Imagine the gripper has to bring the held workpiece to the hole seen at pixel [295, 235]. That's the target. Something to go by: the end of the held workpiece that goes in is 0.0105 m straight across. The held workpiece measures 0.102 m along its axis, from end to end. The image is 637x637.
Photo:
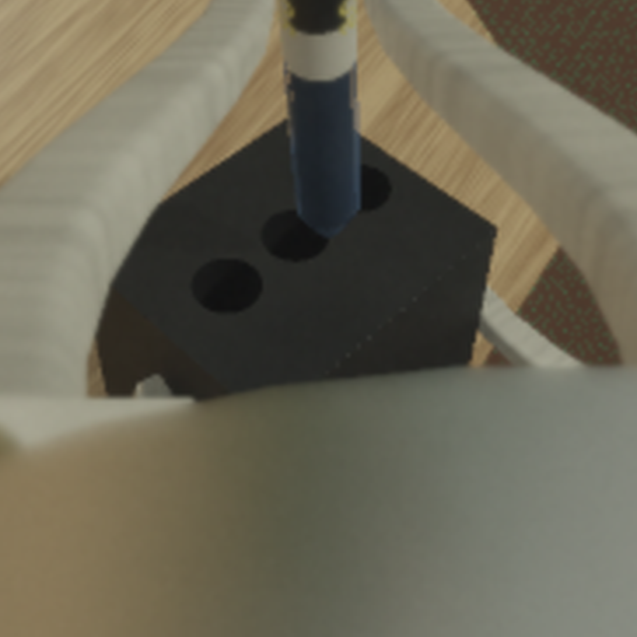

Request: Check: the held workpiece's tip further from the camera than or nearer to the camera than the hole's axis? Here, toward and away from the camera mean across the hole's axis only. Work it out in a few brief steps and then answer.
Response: Tip at (328, 231), hole at (295, 235)
Gap along the axis ≈ 11.6 mm
Pushed straight in, it lands at (327, 273)
Its miss has a component of 37.1 px nearer to the camera
Scale that way ≈ 4.18 px/mm
Offset = 37.1 / 4.18 = 8.9 mm
So: nearer
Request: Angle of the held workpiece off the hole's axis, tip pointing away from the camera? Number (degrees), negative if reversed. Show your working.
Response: If it were straight, the held workpiece would be seen about 41° from end-on
It's seen about 30° from end-on
Its rear end leans 41 - 30 = 11° nearer to the camera, so its tip points further from the camera
So: 11
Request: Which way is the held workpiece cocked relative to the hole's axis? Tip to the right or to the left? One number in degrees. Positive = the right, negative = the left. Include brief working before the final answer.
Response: Tip at (328, 231)
50 mm back along its center line: (319, 52)
If it were straight, that would be at (338, 7)
The difference has a component of 17.5 px to the left
At about 6.97 px/mm, that's 17.5 / 6.97 = 2.5 mm
Its rear end leans asin(2.5 / 50) = 3° that way, so its tip points to the right
So: 3
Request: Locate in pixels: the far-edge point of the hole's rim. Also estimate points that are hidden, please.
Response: (296, 209)
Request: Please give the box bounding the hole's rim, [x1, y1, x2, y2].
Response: [260, 209, 329, 261]
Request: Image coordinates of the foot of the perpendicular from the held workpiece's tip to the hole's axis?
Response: (295, 193)
